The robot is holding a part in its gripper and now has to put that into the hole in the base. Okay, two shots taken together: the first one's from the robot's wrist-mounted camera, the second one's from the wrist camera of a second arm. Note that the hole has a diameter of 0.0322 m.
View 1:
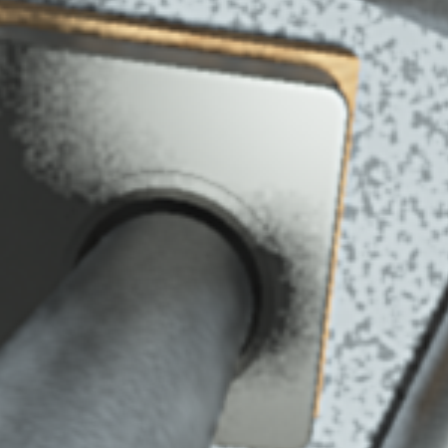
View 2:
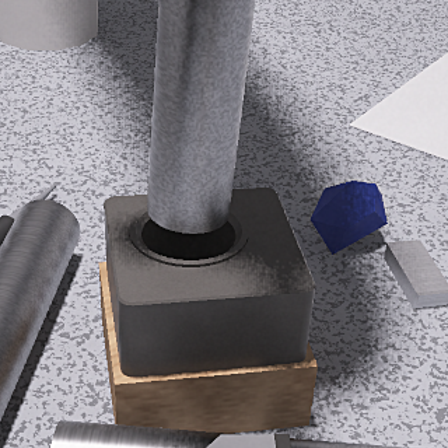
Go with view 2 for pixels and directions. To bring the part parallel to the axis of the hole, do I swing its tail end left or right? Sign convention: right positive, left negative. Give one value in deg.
-3
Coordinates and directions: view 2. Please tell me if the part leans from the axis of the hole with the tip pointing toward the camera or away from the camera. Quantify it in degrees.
1° toward
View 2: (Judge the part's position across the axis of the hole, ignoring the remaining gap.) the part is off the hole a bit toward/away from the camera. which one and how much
toward, 1.8 mm
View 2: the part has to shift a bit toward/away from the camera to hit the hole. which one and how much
away, 1.8 mm
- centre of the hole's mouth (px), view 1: x=167, y=298
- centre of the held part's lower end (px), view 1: x=167, y=300
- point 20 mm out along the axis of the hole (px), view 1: x=157, y=328
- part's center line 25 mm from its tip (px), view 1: x=144, y=341
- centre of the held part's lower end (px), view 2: x=188, y=210
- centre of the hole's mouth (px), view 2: x=188, y=229
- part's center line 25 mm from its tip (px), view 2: x=194, y=142
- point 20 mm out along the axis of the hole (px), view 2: x=190, y=177
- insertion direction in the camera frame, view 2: [-0.04, 0.76, 0.65]
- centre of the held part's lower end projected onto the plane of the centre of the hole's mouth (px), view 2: x=187, y=232
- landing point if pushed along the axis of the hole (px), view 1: x=171, y=288
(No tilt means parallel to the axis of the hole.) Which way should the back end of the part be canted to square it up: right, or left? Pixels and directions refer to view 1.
It should be canted right.
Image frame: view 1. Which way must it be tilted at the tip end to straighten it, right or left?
left
